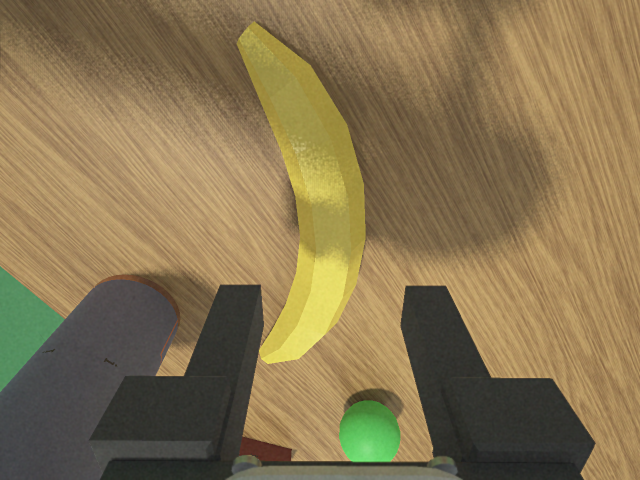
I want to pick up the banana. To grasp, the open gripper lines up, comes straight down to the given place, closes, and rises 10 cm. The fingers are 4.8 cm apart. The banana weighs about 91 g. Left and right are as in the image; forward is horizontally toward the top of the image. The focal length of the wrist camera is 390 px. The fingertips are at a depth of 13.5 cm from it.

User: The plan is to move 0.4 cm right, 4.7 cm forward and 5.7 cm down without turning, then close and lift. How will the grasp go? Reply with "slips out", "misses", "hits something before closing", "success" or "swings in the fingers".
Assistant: hits something before closing

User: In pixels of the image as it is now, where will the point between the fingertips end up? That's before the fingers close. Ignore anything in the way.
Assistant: (340, 129)

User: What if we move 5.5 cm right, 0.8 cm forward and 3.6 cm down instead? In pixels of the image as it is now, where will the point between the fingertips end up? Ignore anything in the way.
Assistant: (461, 235)

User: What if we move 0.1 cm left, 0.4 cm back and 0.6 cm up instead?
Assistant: (331, 324)

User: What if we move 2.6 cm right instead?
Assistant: (407, 302)
